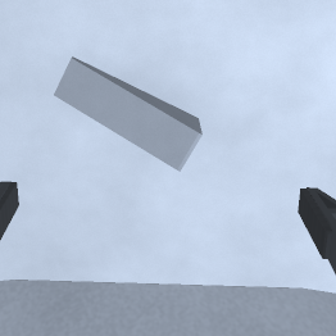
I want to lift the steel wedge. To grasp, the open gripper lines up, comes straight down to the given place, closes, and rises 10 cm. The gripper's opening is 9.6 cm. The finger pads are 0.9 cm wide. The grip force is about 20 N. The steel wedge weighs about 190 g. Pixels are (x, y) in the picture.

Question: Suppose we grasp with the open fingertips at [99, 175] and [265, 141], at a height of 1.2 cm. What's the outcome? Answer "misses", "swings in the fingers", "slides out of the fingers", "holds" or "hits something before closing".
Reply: slides out of the fingers
